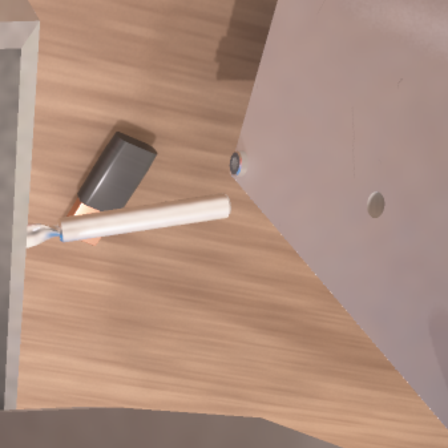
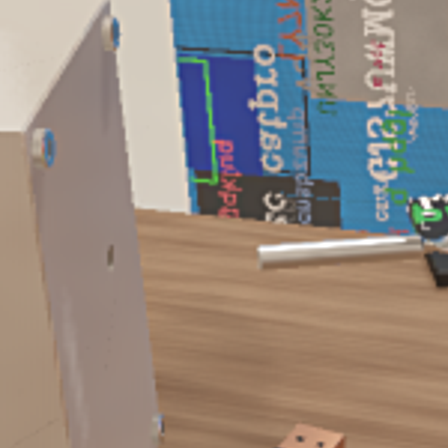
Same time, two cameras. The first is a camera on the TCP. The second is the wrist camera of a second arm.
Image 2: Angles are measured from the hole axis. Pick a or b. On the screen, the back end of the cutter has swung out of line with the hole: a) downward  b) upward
b

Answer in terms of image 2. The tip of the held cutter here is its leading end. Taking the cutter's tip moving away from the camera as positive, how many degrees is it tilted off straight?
-10°

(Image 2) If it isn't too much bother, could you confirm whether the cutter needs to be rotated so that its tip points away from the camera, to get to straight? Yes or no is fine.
Yes

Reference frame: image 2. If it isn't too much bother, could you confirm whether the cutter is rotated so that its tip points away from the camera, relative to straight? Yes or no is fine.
No
